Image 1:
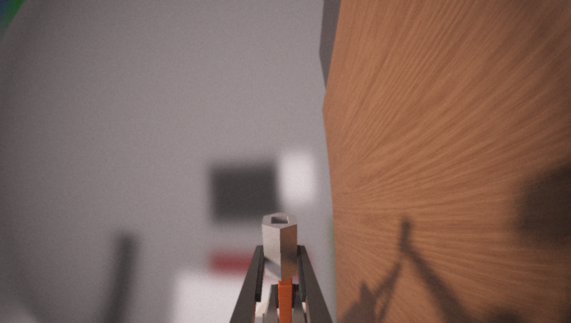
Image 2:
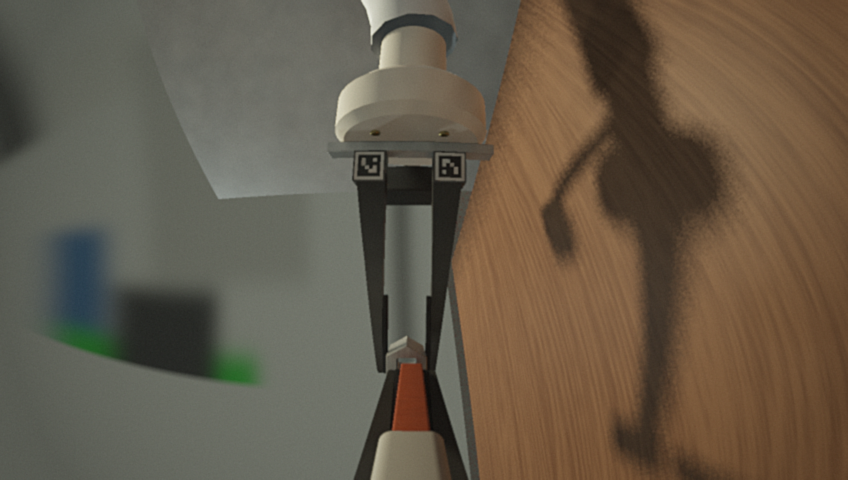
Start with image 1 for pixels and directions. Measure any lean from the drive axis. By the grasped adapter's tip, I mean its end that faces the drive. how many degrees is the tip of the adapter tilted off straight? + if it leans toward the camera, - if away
+3°
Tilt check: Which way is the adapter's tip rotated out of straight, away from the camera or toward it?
The tip is rotated 3° toward the camera.
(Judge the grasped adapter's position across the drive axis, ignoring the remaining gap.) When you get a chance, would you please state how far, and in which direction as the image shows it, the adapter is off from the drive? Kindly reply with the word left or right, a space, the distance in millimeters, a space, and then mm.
left 3 mm
